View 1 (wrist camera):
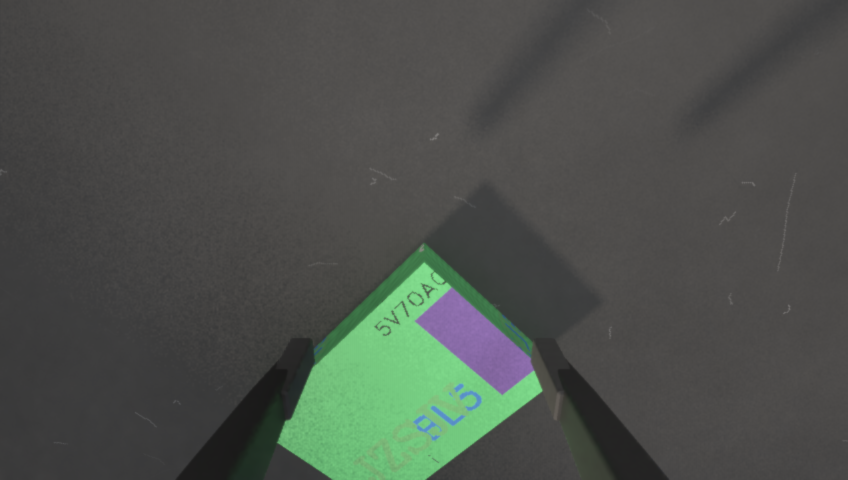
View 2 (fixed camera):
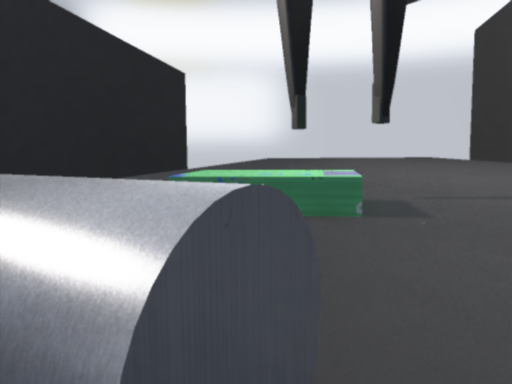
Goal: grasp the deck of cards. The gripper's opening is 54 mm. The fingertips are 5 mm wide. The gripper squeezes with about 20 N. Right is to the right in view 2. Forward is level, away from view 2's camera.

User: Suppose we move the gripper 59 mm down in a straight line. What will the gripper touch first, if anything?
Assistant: The table
